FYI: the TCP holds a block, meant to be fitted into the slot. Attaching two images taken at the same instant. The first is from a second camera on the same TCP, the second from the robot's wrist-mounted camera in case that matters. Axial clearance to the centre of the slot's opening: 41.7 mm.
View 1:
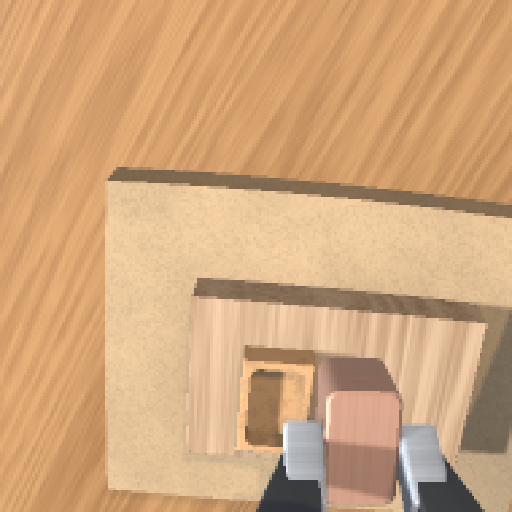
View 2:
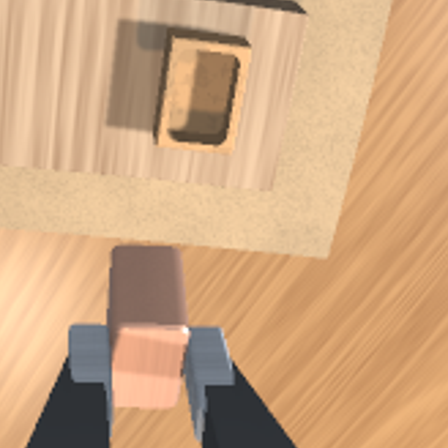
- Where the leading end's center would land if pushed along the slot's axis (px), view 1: [338, 324]
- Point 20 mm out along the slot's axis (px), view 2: [216, 131]
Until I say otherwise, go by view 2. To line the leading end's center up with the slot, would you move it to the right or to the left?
Right
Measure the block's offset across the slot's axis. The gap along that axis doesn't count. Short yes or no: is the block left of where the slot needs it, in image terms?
Yes
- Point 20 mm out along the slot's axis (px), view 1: [273, 451]
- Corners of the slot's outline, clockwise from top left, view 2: [179, 47], [242, 55], [225, 146], [165, 140]
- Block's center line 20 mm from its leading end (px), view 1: [361, 447]
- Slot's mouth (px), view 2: [203, 98]
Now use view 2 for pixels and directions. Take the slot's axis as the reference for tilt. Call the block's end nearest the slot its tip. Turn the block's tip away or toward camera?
away
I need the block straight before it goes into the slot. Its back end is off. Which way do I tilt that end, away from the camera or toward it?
Toward the camera.
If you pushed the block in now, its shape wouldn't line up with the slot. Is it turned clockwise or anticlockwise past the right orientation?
It's turned anticlockwise past it.
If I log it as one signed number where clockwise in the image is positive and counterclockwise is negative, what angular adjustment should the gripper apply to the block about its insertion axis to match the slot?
4°
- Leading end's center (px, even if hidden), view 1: [350, 409]
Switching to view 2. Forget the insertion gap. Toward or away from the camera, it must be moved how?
Toward the camera
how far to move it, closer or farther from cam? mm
closer, 18.5 mm
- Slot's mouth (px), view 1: [274, 409]
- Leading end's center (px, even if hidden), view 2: [142, 286]
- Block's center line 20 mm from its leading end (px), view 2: [146, 363]
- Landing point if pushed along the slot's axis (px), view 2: [130, 191]
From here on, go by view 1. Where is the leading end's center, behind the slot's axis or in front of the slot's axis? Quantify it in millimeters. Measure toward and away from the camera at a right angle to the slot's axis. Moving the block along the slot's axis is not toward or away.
In front, 22.5 mm
